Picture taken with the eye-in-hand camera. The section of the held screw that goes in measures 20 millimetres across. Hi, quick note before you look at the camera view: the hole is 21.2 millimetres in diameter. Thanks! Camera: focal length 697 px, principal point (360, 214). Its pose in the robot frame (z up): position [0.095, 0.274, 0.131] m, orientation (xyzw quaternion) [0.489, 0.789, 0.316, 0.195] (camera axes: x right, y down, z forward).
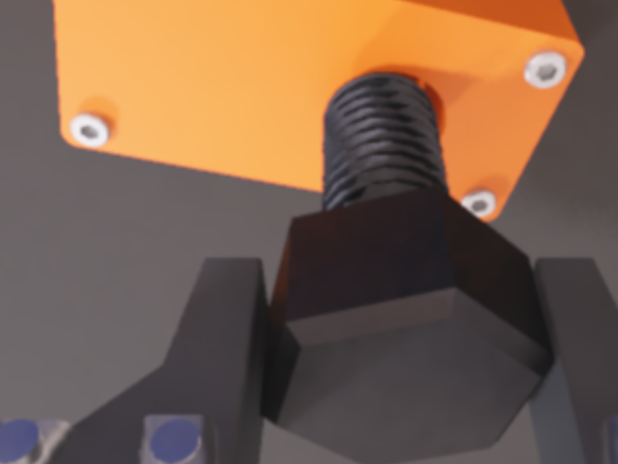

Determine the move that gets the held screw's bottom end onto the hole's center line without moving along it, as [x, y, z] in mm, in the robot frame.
[1.8, 2.9, 0.0]
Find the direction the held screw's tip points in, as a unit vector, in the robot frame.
[0.03, -0.02, -1.00]
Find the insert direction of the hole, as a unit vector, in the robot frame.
[0.00, 0.00, -1.00]
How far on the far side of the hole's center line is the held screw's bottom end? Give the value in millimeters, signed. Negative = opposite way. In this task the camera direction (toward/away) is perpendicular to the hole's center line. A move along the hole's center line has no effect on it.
-3.0
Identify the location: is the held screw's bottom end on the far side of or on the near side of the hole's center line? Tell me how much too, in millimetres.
near side, 3.0 mm
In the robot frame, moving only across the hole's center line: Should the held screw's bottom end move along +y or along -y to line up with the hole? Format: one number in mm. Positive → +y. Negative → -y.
+2.9
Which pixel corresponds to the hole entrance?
(387, 121)
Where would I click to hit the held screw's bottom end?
(378, 117)
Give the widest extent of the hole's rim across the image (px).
117 px
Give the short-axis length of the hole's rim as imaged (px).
95 px
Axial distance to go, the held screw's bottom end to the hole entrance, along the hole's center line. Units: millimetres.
2.8 mm
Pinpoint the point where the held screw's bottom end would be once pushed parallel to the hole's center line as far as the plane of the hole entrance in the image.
(378, 108)
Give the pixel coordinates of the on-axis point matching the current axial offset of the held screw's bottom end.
(388, 131)
